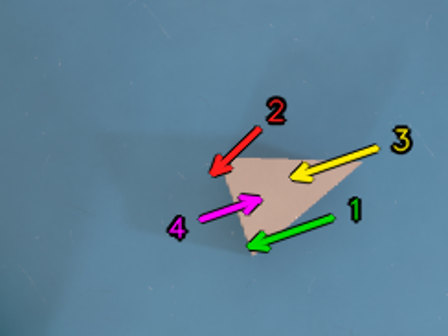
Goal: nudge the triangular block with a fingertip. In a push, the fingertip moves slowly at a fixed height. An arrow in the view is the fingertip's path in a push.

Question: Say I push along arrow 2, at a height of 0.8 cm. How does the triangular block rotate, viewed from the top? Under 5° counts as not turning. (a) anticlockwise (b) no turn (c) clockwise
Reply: a
